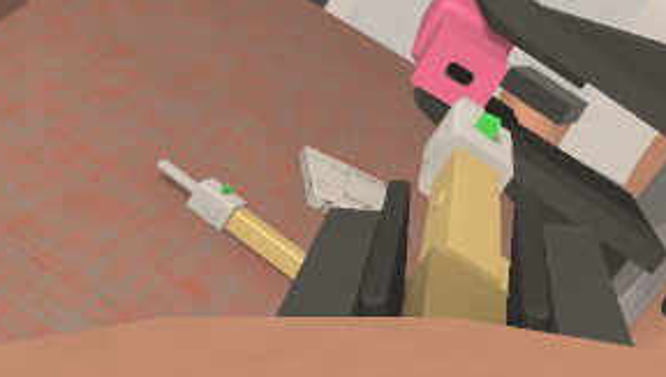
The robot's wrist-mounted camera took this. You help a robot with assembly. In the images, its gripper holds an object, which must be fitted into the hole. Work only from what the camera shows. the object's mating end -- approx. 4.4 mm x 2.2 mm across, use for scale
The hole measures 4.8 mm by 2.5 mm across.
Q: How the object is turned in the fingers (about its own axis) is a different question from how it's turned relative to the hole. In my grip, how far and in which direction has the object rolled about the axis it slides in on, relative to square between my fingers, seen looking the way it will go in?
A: 29° clockwise
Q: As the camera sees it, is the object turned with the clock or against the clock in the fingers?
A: with
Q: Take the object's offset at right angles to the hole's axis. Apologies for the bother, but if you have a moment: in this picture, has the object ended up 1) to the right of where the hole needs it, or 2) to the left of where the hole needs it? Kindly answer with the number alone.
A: 1
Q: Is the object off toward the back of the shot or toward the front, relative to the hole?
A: Toward the front
